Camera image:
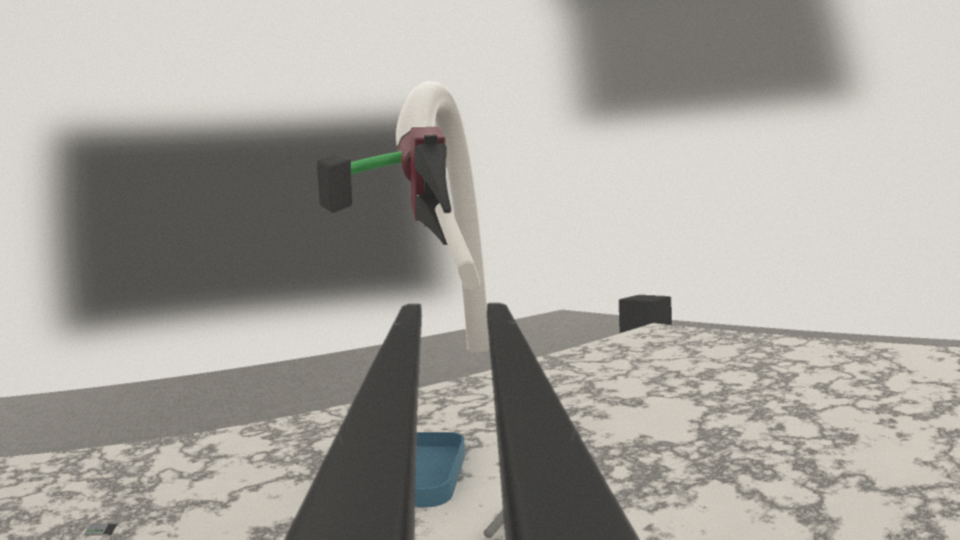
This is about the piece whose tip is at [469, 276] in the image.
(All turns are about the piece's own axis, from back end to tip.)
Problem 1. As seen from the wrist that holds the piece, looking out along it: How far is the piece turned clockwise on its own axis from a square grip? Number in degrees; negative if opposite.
18
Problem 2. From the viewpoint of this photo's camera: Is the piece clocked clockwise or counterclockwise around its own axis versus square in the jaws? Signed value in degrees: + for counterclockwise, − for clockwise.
18
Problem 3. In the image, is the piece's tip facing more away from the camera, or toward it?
toward
